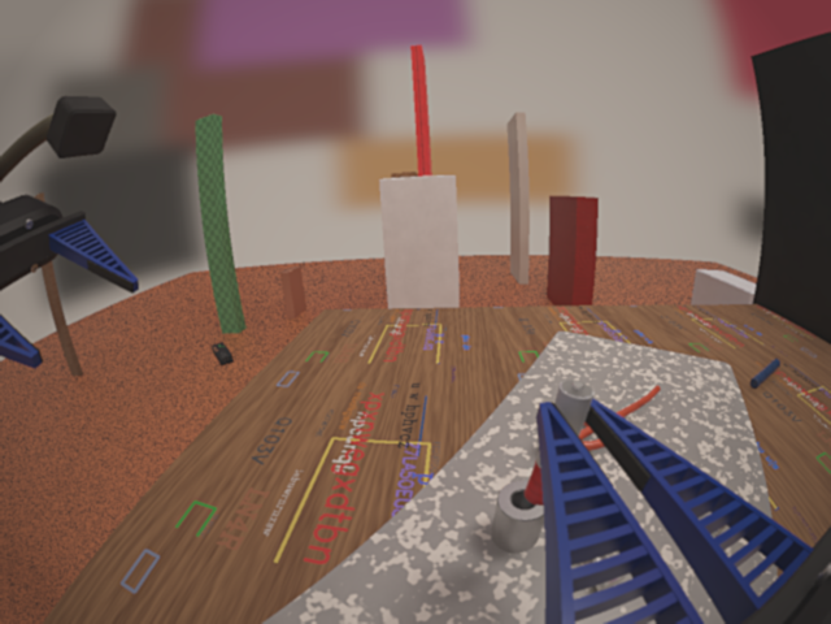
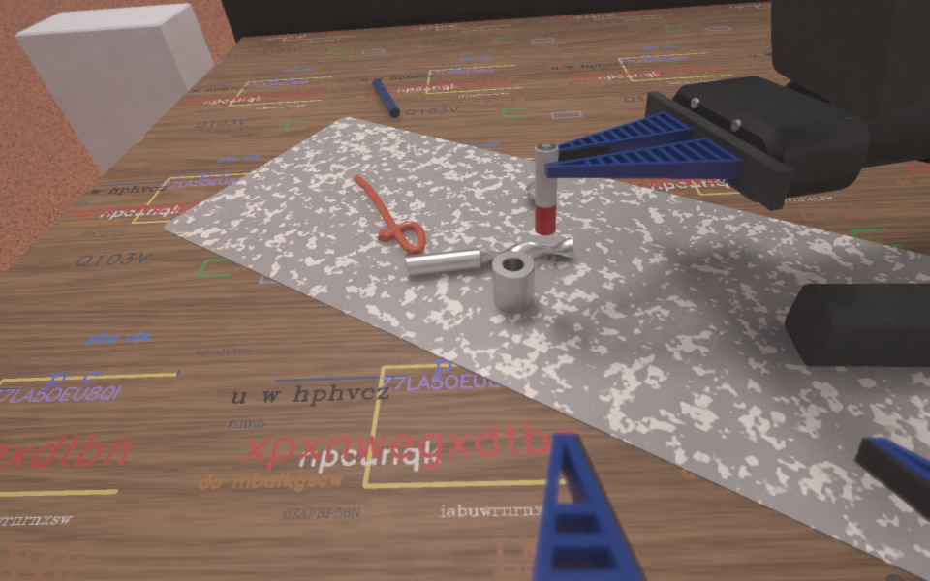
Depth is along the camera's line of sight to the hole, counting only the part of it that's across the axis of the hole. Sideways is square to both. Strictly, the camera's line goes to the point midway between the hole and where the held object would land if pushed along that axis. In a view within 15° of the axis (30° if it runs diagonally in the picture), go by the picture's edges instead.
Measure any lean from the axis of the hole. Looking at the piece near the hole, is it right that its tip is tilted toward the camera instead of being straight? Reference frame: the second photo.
Yes
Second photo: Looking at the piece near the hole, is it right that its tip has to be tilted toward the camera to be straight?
No
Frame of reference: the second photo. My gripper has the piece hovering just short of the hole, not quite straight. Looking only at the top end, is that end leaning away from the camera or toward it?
Away from the camera.
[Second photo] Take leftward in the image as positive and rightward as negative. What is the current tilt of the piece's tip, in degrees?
-2°
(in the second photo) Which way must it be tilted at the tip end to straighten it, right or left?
left
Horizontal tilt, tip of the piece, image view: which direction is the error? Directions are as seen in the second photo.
Right
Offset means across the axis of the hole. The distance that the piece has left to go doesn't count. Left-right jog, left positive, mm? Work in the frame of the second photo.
16.0 mm
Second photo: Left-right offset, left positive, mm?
-16.0 mm
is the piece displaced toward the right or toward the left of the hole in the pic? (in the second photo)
toward the right
